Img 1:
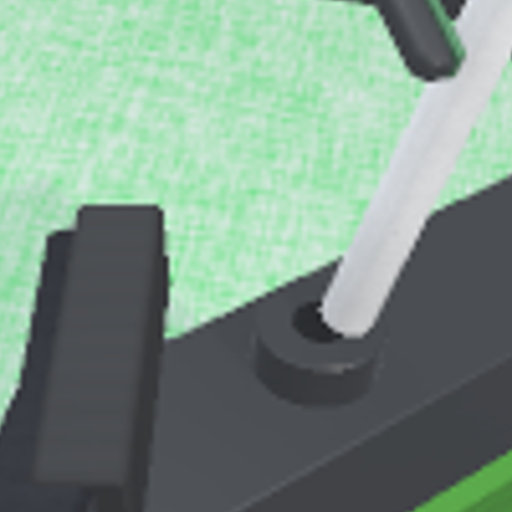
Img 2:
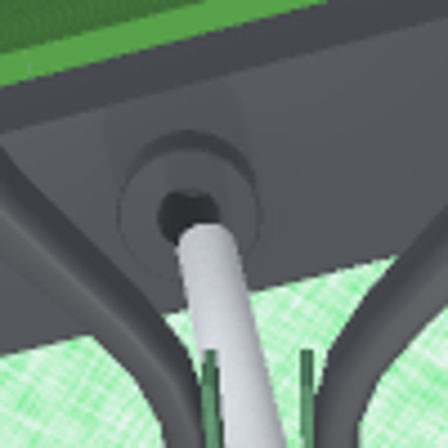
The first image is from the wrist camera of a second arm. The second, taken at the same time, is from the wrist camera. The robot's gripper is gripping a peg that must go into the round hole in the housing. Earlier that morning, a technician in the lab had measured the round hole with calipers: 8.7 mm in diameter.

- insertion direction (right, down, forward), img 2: [-0.07, -0.46, 0.88]
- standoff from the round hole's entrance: 3.6 mm
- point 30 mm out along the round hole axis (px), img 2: (184,302)
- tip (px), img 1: (346,314)
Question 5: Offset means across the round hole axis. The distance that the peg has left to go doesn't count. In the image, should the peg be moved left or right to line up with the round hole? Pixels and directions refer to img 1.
Left
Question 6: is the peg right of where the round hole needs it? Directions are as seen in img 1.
yes
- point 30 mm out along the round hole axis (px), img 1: (344,160)
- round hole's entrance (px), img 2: (189,218)
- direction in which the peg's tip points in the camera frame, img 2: [-0.19, -0.61, 0.77]
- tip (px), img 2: (206,248)
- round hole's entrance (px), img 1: (320,321)
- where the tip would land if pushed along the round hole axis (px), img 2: (207,239)
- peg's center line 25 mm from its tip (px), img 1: (404,199)
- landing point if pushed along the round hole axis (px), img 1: (344,332)
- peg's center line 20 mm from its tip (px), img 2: (225,331)
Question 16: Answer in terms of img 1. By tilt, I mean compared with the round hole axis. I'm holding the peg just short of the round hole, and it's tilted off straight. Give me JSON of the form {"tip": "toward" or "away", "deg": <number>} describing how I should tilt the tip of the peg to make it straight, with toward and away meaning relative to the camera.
{"tip": "toward", "deg": 5}
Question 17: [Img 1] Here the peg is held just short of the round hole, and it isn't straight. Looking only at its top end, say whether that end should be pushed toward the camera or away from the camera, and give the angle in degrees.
Away from the camera, 5°
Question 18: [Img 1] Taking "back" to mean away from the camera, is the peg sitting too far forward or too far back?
too far forward
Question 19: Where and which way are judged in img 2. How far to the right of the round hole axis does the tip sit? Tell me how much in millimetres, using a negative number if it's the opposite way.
2.5
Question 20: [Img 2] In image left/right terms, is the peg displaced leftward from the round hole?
No
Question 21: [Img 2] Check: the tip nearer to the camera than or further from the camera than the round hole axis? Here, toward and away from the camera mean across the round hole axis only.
further
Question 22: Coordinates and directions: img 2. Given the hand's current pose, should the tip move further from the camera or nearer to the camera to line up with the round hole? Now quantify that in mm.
2.9 mm nearer
